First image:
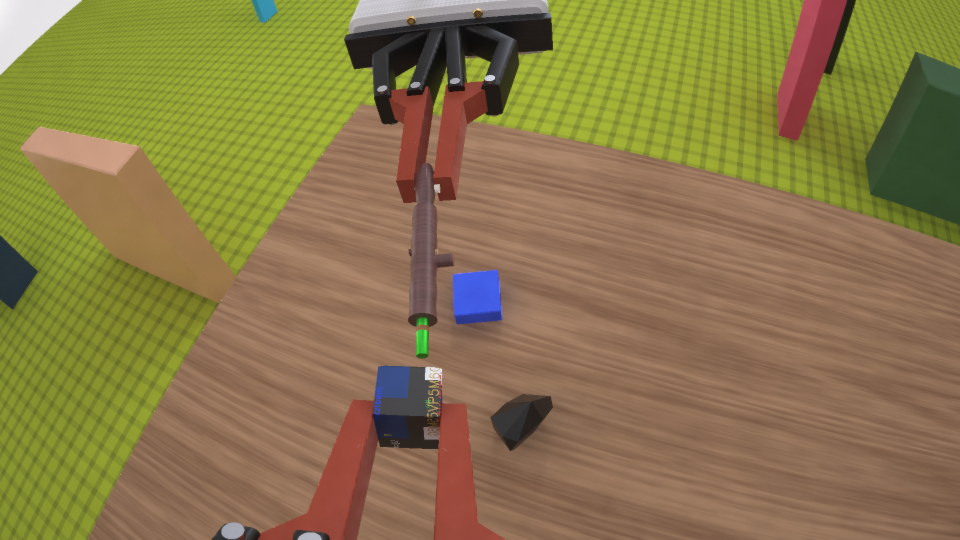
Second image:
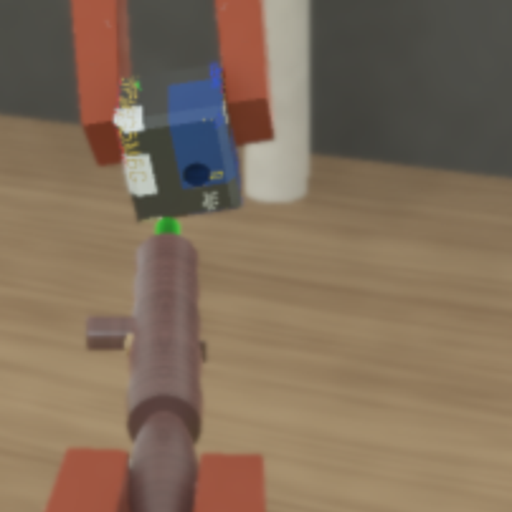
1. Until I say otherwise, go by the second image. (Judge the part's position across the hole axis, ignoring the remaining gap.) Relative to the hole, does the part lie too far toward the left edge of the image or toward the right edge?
It lies too far toward the left edge.

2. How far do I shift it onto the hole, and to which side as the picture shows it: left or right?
4.4 mm to the right

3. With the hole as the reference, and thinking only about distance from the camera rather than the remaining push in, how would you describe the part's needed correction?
Closer to the camera

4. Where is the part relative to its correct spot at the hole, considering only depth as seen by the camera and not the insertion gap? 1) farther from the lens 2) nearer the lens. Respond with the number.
1

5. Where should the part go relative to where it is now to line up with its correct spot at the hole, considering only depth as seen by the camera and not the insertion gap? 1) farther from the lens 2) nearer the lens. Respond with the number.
2

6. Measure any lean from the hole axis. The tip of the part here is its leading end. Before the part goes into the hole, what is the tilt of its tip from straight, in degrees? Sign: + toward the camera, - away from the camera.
-10°

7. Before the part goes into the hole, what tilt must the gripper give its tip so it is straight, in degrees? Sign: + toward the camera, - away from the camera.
+10°
